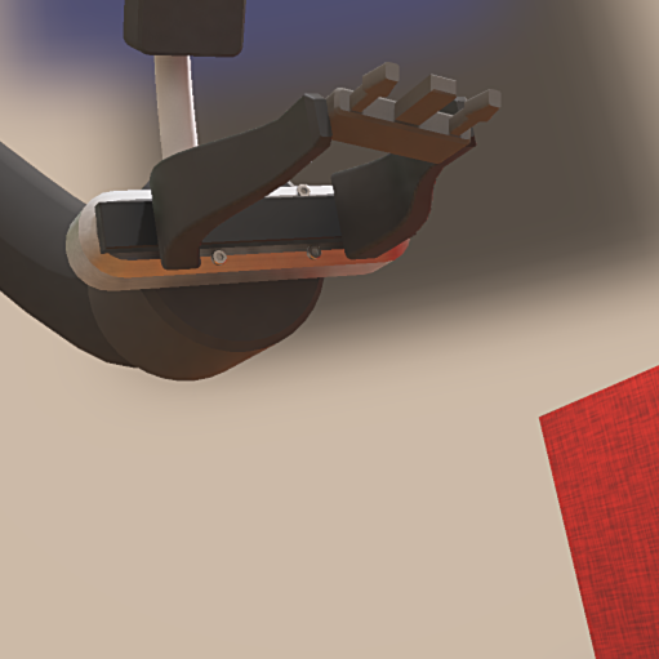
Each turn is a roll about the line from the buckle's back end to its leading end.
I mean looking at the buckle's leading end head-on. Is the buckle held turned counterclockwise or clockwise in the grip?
Clockwise

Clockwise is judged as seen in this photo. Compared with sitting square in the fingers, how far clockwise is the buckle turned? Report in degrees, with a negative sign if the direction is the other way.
12.7

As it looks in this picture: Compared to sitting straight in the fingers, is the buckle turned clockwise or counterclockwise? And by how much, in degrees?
12.7 deg clockwise

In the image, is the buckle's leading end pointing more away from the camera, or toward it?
Toward

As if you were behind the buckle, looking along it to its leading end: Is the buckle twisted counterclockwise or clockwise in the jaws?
Counterclockwise
